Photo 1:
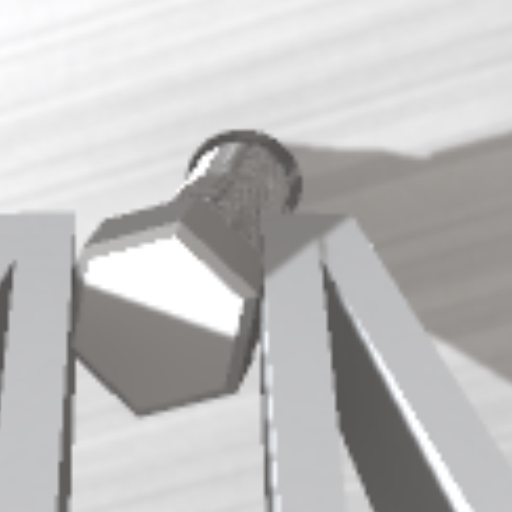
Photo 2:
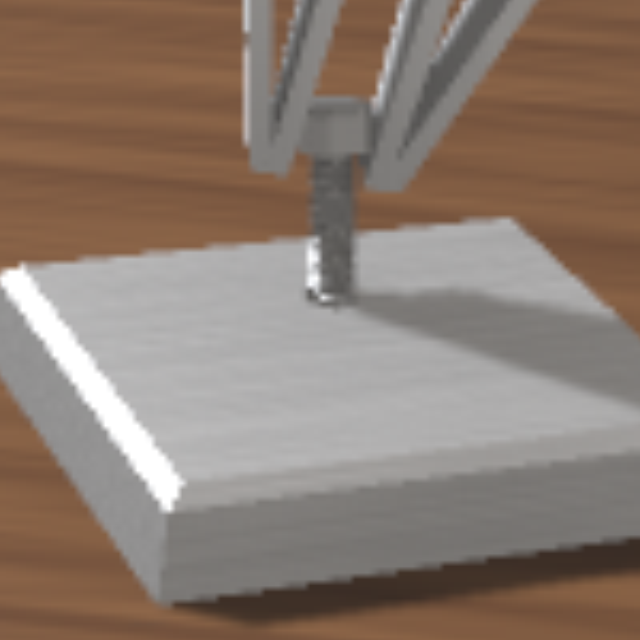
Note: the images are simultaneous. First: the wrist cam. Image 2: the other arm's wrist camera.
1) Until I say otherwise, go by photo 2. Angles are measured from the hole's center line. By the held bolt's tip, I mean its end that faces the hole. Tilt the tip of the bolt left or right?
Left

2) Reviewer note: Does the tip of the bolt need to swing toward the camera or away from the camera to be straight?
The tip needs to swing 8° away from the camera.
